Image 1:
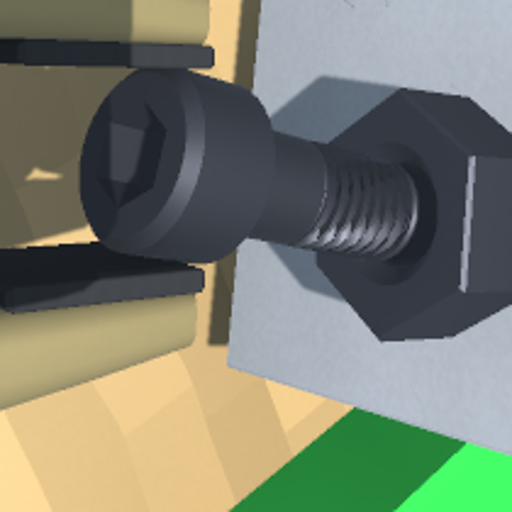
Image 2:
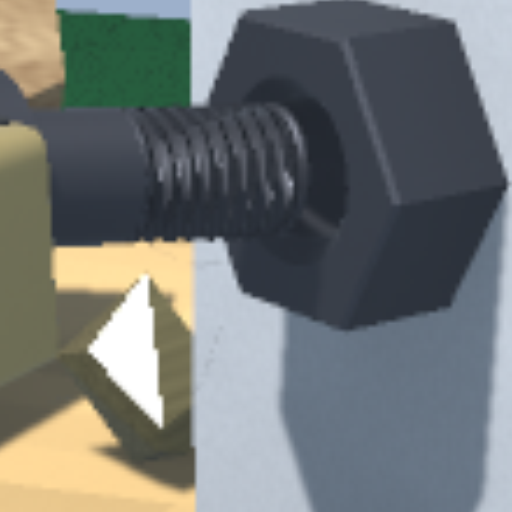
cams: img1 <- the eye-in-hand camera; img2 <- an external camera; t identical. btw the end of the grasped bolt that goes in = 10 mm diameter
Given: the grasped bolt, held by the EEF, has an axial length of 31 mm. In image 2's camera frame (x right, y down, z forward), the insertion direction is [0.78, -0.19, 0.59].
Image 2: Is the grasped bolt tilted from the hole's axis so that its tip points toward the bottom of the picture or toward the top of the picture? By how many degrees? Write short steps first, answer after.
Tip at (278, 170)
10 mm back along its center line: (157, 174)
If it were straight, that would be at (166, 190)
The difference has a component of 17.3 px toward the top of the picture
At about 14.12 px/mm, that's 17.3 / 14.12 = 1.2 mm
Its tail end leans asin(1.2 / 10) = 7° that way, so its tip points toward the bottom of the picture
Answer: Down, 7°

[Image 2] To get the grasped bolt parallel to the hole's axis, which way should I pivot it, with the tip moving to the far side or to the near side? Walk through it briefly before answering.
If it were straight, the grasped bolt would be seen about 54° from end-on
It's seen about 60° from end-on
Its tail end leans 60 - 54 = 6° to the far side, so its tip points to the near side
Answer: Far side
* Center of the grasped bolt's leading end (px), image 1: (383, 212)
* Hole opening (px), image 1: (387, 212)
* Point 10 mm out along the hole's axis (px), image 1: (310, 210)
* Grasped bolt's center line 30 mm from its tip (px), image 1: (142, 156)
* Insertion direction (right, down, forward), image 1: [0.72, 0.15, 0.67]
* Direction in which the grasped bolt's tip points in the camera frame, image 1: [0.64, 0.28, 0.71]
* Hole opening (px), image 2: (288, 171)
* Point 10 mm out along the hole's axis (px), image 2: (176, 191)
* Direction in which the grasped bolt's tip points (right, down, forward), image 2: [0.85, -0.07, 0.52]
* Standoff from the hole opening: 0.9 mm
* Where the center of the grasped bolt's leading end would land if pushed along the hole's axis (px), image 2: (287, 168)
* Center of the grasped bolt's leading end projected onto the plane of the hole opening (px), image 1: (389, 212)

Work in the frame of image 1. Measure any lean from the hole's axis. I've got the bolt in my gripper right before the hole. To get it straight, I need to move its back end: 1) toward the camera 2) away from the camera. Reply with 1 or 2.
2

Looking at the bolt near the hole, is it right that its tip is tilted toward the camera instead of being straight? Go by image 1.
No
